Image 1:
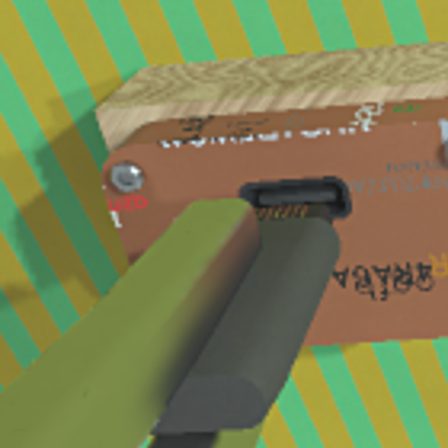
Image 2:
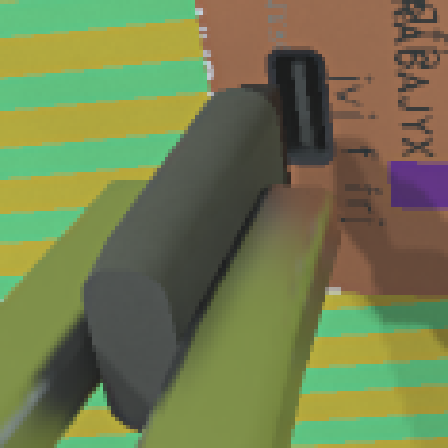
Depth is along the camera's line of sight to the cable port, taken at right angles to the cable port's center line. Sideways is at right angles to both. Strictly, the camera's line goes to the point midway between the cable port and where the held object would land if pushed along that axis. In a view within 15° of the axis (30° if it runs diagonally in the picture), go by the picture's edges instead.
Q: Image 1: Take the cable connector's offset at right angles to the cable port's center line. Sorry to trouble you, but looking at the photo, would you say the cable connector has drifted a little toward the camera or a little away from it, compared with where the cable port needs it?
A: toward
